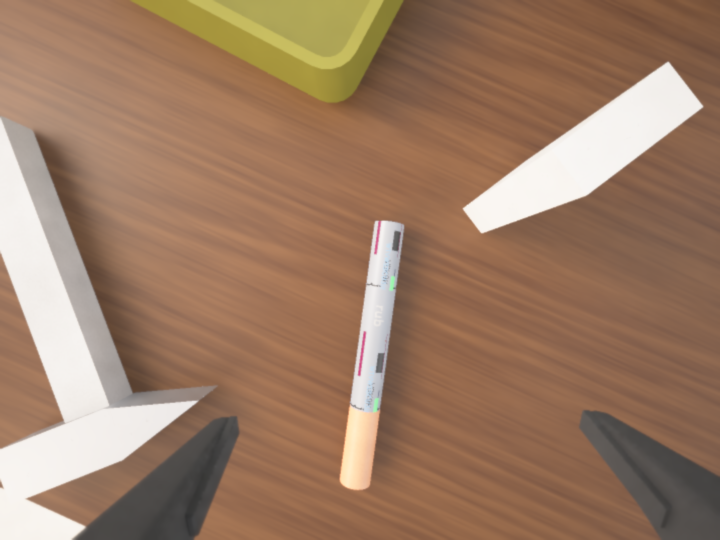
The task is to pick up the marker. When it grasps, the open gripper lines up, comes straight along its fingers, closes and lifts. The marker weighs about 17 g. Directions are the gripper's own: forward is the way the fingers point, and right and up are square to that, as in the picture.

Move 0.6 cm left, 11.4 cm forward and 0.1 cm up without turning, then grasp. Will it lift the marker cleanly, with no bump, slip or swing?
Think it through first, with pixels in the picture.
Open fingertips: (294, 258) and (438, 256)
Their height above the table: 2.7 cm
Way in: clear.
Between the pads: nothing. They close 1.1 cm short of it.
Answer: No

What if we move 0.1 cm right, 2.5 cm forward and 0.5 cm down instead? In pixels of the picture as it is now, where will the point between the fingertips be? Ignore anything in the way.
(400, 373)

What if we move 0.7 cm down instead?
(408, 449)

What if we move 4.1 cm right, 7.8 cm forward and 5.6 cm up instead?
(499, 137)

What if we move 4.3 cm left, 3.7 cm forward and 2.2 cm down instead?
(258, 396)
